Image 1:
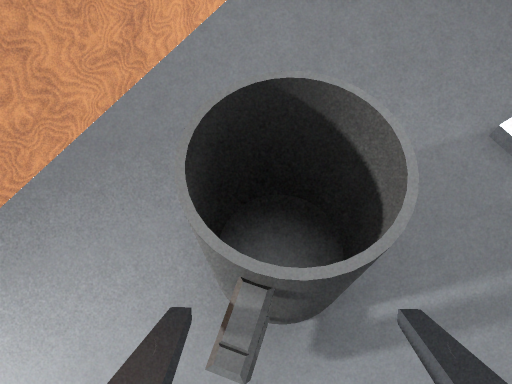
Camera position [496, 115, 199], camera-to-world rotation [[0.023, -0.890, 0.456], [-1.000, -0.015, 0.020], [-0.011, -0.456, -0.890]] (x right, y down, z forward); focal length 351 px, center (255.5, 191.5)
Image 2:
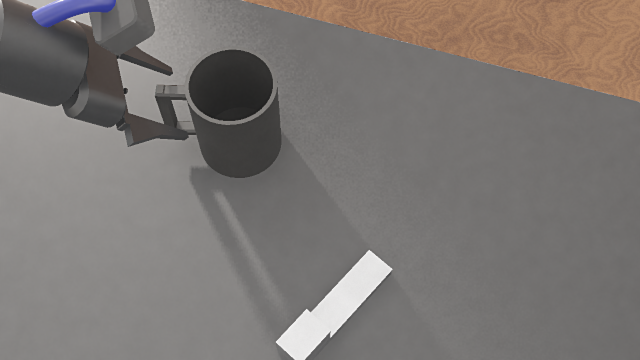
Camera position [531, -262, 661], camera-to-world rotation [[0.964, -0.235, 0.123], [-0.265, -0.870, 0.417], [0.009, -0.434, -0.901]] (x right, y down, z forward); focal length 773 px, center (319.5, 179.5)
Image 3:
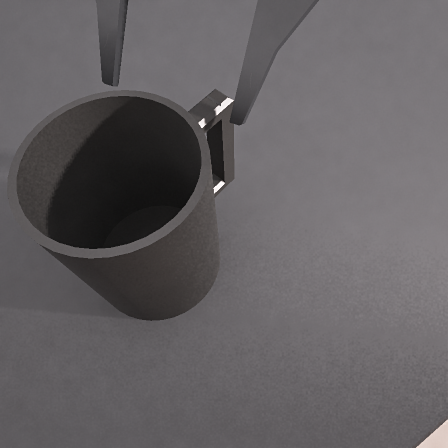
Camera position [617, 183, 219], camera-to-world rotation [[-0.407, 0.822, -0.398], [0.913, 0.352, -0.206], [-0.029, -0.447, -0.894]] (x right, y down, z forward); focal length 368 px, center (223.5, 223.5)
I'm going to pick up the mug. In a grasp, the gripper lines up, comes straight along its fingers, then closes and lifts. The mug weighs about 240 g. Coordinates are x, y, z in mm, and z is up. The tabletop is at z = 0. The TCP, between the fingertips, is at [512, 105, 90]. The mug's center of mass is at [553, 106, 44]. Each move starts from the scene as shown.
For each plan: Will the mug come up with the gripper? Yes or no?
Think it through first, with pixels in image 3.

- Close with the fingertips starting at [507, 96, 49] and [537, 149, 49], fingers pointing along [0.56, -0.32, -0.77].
Open fingertips: [172, 145] and [235, 220]
Their height above the table: 49 mm
Way in: clear.
The fingers overlap it by 42 mm from their tips.
Width at the pads: 12 mm
Once gripped, the pads press on it head-on.
Weight: about 240 g
Center of mass: [151, 220]
The pads can hold that.
Answer: Yes

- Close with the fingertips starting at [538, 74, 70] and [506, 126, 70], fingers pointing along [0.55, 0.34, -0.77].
Open fingertips: [99, 151] and [218, 136]
Their height above the table: 70 mm
Way in: a finger hits the mug at [215, 89].
Answer: No

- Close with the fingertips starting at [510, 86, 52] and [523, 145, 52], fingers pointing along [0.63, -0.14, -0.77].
Open fingertips: [153, 140] and [240, 192]
Their height above the table: 52 mm
Way in: clear.
The fingers overlap it by 39 mm from their tips.
Width at the pads: 11 mm
Once gripped, the pads press on it head-on.
Weight: about 240 g
Center of mass: [151, 220]
The pads can hold that.
Answer: Yes

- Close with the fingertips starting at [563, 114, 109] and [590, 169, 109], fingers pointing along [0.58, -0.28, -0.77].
Open fingertips: [118, 169] and [226, 294]
Their height above the table: 109 mm
Way in: clear.
Between the pads: nothing. They close 8 mm short of it.
Answer: No

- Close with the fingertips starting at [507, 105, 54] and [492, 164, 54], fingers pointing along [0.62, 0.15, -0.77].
Open fingertips: [184, 143] and [293, 157]
Their height above the table: 54 mm
Way in: clear.
The fingers overlap it by 17 mm from their tips.
Width at the pads: 14 mm
Once gripped, the pads press on it head-on.
Weight: about 240 g
Center of mass: [151, 220]
The pads can hold that.
Answer: Yes

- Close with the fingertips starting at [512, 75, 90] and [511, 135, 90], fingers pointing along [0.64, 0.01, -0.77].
Open fingertips: [115, 86] and [230, 122]
Their height above the table: 90 mm
Way in: clear.
The fingers overlap it by 2 mm from their tips.
They meet a corner or a slope.
That's too steep for friction to hold.
Answer: No
